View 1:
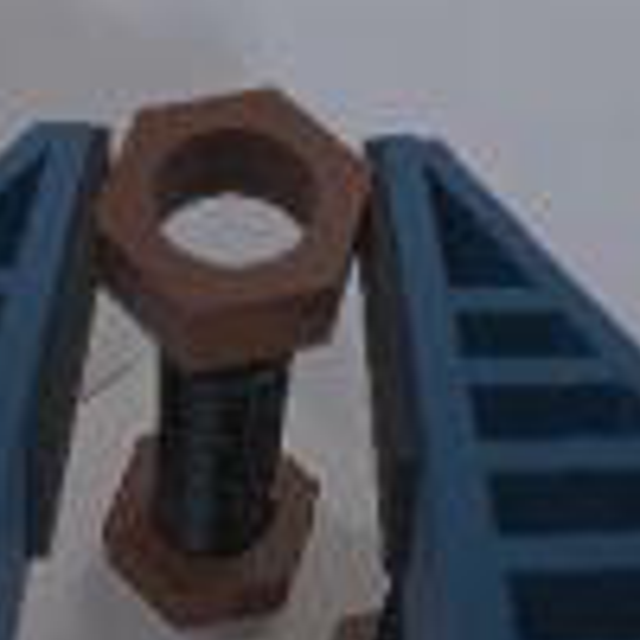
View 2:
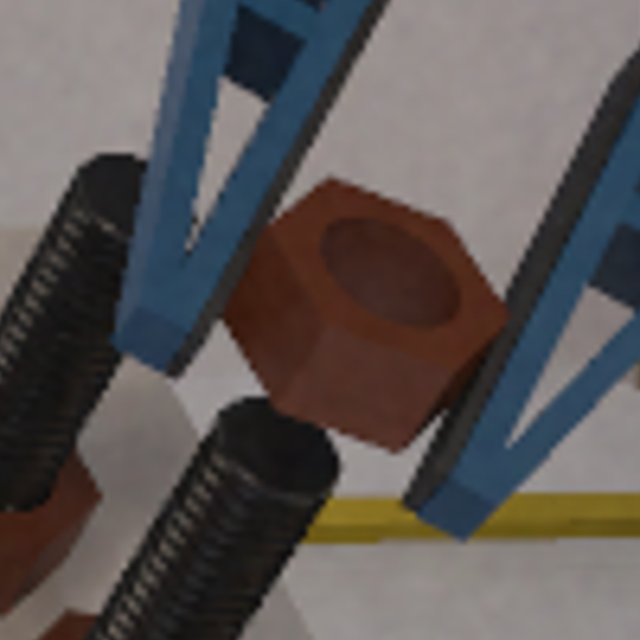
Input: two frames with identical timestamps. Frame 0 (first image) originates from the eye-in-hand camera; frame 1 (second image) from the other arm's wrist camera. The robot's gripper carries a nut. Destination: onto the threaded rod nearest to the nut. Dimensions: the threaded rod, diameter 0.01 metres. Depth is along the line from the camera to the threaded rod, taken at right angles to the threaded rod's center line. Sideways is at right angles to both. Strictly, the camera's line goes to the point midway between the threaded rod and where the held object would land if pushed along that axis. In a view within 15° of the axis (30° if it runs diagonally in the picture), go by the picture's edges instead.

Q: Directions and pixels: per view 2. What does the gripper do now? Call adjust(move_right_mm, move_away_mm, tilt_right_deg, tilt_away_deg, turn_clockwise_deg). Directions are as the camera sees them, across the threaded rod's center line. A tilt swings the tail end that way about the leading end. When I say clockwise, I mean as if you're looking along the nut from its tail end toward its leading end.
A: adjust(-0.1, 0.0, -1, -3, 0)
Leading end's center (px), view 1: (231, 260)
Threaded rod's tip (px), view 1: (227, 329)
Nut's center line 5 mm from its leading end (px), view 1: (232, 222)
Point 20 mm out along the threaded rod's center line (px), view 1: (239, 168)
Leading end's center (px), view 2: (335, 358)
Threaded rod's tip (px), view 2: (280, 445)
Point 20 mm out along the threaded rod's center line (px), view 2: (400, 250)
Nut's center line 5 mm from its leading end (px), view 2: (367, 307)
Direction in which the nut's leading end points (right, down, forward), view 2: [-0.43, 0.69, 0.58]
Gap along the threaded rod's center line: 0.0092 m
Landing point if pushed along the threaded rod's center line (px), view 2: (281, 445)
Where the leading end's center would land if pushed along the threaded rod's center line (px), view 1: (225, 329)
